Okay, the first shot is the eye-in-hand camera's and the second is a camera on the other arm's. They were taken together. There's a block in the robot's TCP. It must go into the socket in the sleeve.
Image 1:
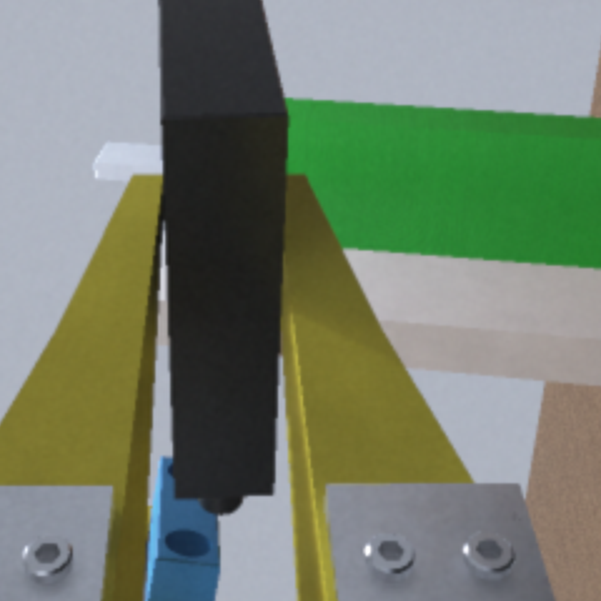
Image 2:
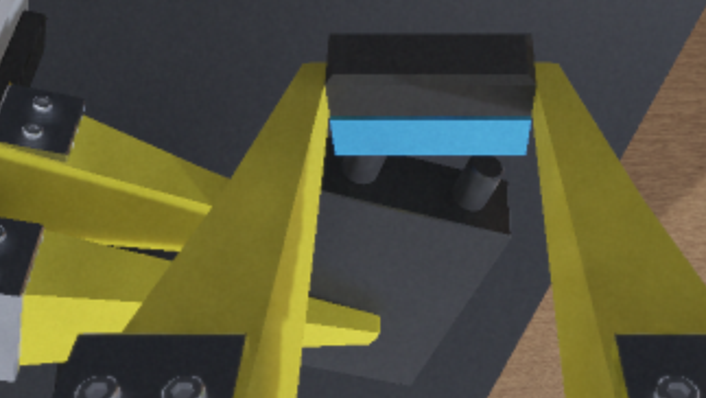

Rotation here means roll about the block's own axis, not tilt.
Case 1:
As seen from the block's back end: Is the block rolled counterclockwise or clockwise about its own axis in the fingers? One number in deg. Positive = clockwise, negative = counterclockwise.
-3.2
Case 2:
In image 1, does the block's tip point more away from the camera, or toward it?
Away
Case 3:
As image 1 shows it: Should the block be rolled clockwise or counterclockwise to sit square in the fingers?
Clockwise
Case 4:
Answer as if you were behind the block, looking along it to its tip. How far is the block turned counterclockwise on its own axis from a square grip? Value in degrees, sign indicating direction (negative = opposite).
3.2
